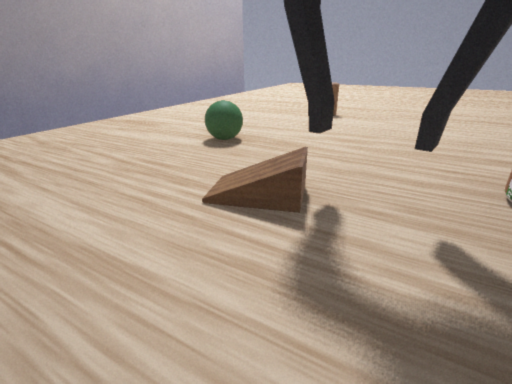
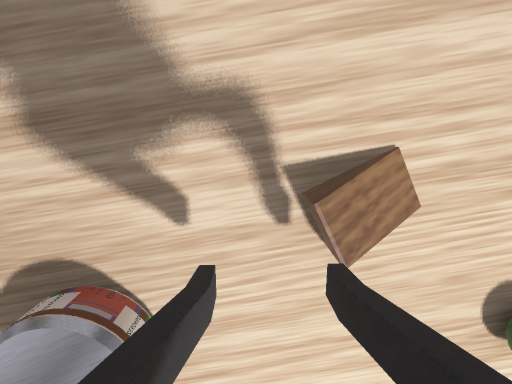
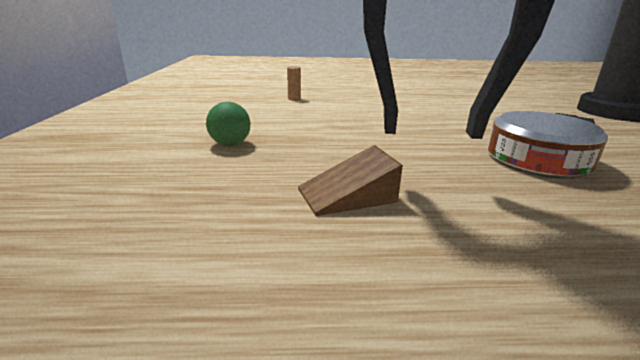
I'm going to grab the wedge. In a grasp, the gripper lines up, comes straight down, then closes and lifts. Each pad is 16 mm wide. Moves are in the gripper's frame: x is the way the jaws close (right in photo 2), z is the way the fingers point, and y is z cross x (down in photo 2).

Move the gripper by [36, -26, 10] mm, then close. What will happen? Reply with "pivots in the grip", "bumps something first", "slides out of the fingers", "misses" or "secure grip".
misses

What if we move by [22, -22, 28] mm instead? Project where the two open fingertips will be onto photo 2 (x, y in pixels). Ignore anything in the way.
[261, 216] and [353, 215]

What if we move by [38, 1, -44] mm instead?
[327, 363] and [496, 359]
